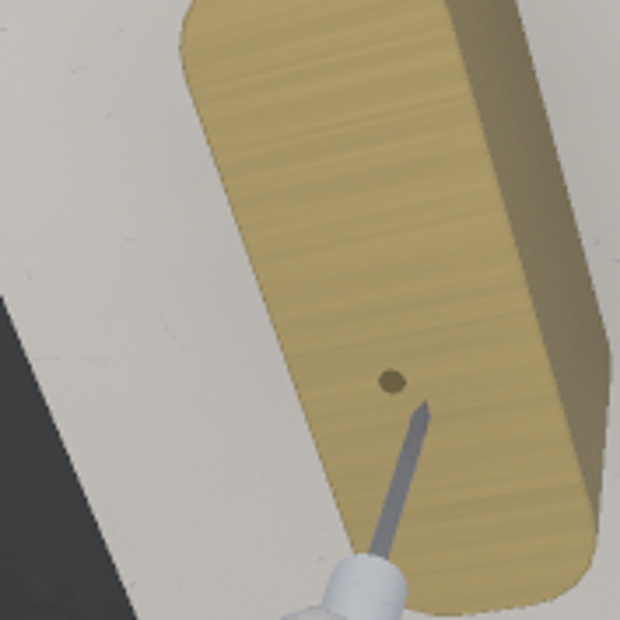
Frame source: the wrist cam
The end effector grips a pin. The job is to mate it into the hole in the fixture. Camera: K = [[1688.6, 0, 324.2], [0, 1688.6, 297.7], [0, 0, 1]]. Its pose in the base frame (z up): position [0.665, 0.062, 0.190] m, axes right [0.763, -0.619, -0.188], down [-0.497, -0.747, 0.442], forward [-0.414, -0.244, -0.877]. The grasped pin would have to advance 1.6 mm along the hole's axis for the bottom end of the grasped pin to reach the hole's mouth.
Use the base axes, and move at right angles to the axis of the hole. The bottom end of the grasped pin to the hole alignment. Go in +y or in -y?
+y
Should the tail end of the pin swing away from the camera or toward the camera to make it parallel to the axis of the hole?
Toward
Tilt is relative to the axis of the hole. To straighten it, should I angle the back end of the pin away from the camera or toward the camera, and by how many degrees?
Toward the camera, 1.9 degrees
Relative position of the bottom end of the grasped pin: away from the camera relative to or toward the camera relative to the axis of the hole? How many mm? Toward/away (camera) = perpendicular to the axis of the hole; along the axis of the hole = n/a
Away, 0.1 mm
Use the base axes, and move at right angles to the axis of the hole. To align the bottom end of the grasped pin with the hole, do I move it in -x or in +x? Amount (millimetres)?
-x, 2.2 mm
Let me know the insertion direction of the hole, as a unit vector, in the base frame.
[0.00, 0.00, -1.00]
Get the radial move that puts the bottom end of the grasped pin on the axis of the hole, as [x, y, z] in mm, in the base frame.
[-2.2, 3.1, 0.0]
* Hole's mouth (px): [392, 382]
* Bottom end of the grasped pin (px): [425, 401]
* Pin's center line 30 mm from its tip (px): [368, 586]
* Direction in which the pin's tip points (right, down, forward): [0.21, -0.47, 0.86]
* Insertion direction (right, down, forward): [0.19, -0.44, 0.88]
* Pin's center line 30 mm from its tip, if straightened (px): [377, 579]
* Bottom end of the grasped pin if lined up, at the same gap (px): [389, 389]
